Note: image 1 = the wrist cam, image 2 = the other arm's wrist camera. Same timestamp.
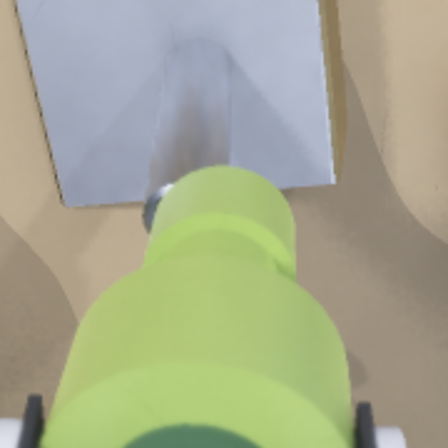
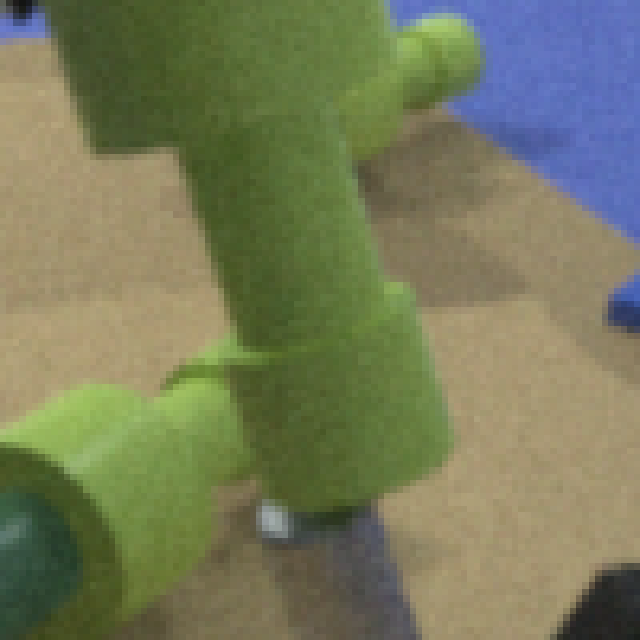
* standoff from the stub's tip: 3.3 mm
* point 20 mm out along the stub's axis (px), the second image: [263, 369]
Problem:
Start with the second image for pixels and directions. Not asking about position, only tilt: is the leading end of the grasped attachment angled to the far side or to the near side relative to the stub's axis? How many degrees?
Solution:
near side, 10.9 deg
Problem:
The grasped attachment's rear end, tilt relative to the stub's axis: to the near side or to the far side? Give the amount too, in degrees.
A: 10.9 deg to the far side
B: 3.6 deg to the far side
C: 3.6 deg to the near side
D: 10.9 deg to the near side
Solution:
A
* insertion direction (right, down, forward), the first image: [0.04, -0.50, 0.87]
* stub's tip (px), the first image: [184, 221]
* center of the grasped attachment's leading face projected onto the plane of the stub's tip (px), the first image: [224, 219]
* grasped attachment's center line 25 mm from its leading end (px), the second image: [301, 280]
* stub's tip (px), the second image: [311, 504]
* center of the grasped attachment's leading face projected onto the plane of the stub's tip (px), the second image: [367, 489]
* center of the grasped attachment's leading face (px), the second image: [360, 467]
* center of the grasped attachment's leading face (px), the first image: [224, 230]
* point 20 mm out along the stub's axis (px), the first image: [177, 292]
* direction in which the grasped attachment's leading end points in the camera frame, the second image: [0.29, 0.92, 0.25]
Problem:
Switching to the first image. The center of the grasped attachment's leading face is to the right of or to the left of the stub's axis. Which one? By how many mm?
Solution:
right, 7.2 mm
